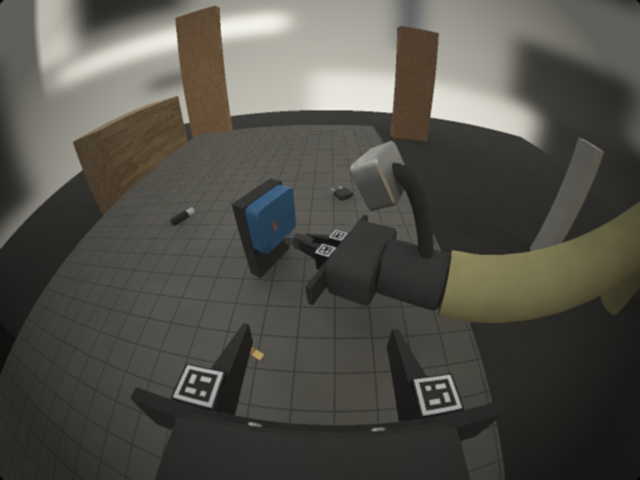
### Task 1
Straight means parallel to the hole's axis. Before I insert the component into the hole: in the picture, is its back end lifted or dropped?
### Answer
Lifted

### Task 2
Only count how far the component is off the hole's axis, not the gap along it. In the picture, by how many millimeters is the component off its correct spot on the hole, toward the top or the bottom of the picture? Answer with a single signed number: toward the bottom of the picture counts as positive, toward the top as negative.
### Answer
+9.3 mm

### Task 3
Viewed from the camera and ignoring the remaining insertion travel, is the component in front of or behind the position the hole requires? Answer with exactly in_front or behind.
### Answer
behind
